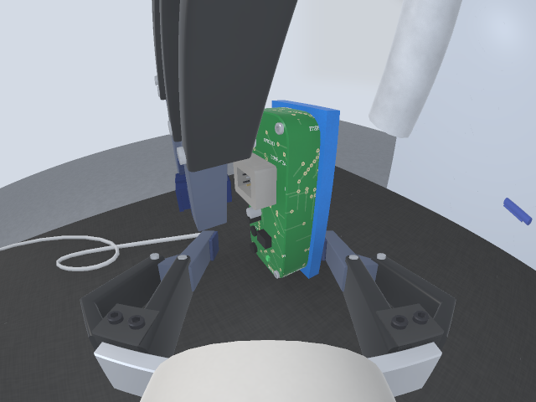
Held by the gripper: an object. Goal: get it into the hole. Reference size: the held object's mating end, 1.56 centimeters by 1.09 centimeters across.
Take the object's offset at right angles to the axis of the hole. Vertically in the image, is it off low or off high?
High
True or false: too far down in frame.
False
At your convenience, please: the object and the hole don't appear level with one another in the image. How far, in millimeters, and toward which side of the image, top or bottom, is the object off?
Toward the top, 1.0 mm
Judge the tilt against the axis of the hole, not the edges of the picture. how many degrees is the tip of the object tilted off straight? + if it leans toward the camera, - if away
+10°
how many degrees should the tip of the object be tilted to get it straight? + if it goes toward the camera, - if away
-10°
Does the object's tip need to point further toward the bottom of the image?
No
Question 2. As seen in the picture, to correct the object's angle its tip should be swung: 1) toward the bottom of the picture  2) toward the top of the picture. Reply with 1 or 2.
2
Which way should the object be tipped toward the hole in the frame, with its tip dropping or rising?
rising
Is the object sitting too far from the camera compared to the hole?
Yes
